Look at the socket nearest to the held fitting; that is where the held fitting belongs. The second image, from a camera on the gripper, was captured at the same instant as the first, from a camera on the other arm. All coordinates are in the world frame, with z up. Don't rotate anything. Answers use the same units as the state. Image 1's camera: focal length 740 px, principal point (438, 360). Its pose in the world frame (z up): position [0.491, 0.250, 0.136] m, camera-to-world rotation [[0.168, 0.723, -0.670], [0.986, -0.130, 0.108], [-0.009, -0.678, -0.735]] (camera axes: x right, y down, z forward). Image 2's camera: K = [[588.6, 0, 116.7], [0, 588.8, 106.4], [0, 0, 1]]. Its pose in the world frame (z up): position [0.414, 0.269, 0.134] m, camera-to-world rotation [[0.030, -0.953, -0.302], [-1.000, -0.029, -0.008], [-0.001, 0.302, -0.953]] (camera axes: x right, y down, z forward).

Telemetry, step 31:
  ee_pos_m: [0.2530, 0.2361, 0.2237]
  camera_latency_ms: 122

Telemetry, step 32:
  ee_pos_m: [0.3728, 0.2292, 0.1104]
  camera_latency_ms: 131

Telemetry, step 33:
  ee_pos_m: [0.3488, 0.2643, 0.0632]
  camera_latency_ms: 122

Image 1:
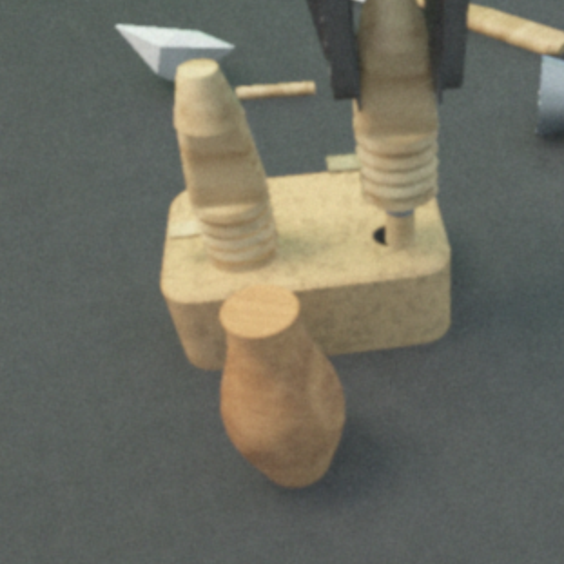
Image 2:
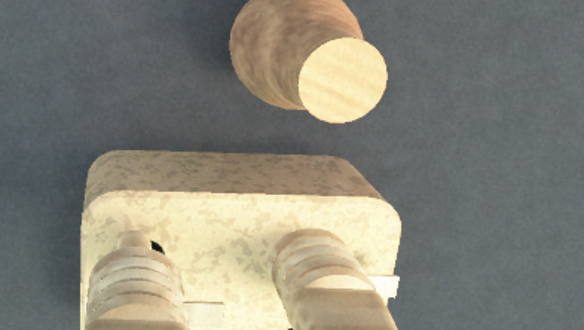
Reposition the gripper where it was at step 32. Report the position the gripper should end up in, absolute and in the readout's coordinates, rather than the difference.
[0.3728, 0.2292, 0.1104]
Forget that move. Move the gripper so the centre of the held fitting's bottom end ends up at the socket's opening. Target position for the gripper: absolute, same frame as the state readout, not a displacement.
[0.3455, 0.2618, 0.0630]
